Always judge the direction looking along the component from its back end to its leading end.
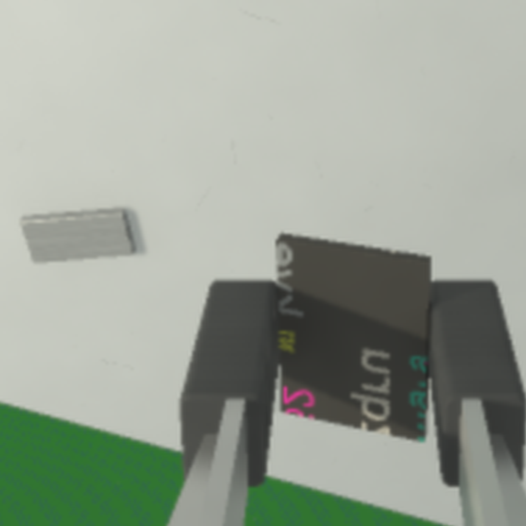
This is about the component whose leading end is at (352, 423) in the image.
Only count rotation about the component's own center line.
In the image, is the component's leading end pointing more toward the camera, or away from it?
Away

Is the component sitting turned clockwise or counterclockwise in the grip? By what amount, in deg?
Clockwise, 16.2 degrees

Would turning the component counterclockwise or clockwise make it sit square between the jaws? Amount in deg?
Counterclockwise, 16.2 degrees
